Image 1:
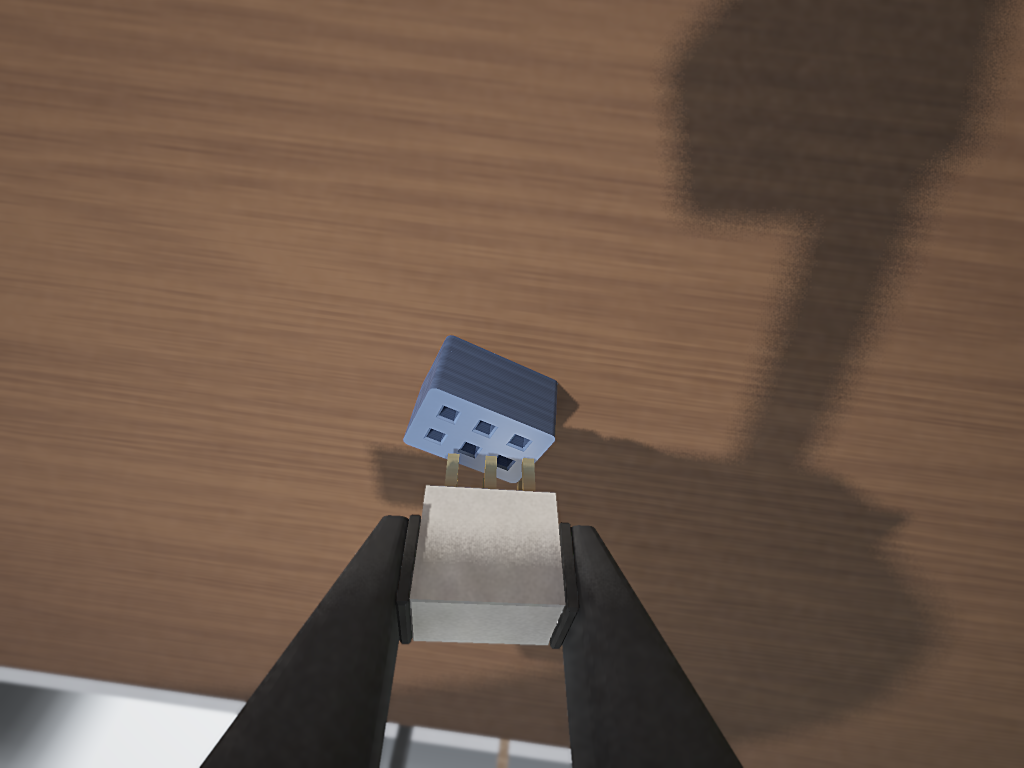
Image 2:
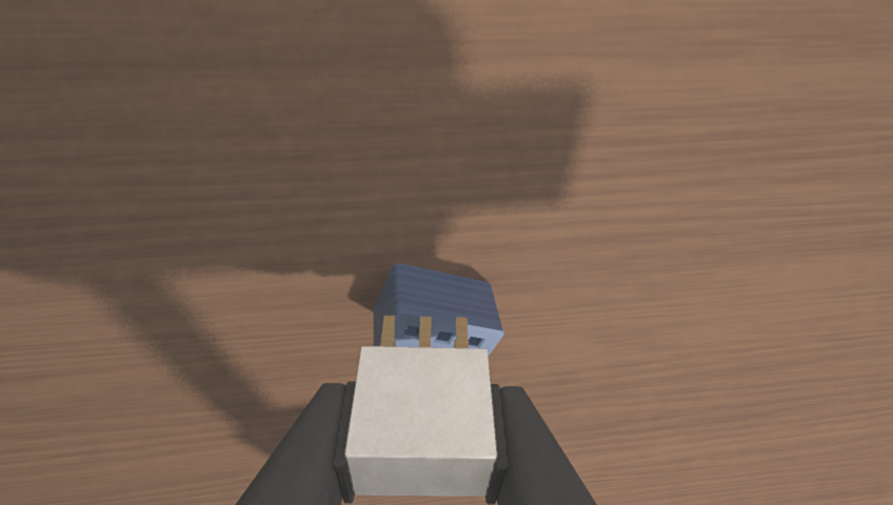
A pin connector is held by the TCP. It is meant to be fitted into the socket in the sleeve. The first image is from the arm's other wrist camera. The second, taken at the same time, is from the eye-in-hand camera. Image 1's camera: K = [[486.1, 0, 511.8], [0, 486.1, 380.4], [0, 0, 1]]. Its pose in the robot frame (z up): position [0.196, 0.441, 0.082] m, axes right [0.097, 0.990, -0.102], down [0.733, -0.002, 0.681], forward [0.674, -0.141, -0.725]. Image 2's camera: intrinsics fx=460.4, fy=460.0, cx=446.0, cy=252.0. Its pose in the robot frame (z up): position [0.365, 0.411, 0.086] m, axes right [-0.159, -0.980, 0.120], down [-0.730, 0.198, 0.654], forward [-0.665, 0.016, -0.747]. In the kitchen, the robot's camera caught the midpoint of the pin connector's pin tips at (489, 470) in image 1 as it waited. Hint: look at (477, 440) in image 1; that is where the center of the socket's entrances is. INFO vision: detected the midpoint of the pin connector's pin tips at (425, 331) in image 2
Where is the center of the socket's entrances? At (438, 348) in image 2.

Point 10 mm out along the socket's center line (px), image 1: (469, 479)
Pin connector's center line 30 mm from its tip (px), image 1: (485, 609)
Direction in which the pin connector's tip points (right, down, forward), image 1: [-0.01, -0.67, 0.74]
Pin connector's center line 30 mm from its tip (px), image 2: (421, 463)
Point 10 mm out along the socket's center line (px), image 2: (442, 383)
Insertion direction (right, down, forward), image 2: [-0.12, -0.65, 0.75]
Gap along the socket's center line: 1.3 mm
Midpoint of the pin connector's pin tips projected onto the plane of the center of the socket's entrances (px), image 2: (424, 326)
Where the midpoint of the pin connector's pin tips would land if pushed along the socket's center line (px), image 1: (490, 466)

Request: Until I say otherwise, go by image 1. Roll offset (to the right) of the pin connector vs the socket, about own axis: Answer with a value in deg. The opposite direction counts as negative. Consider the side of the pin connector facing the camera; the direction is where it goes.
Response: -20

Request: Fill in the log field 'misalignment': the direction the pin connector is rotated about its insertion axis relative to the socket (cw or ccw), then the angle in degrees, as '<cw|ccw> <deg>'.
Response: ccw 20

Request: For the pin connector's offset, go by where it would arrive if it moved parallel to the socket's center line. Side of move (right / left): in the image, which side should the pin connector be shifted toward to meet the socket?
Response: Left

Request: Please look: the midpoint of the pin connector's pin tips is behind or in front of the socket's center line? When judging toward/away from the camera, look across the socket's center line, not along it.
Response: Behind

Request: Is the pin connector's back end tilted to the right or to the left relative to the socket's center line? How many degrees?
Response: Right, 6°

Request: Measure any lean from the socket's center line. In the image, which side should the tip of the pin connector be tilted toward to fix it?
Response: Right

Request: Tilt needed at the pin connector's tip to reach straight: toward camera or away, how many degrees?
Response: Toward, 2°

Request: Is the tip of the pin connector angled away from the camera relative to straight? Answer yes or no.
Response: yes

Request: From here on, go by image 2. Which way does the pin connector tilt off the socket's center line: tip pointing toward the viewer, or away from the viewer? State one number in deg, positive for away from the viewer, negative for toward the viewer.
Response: -1

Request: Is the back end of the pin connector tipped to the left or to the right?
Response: left

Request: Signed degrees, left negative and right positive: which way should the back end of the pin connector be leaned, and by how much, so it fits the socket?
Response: +6°
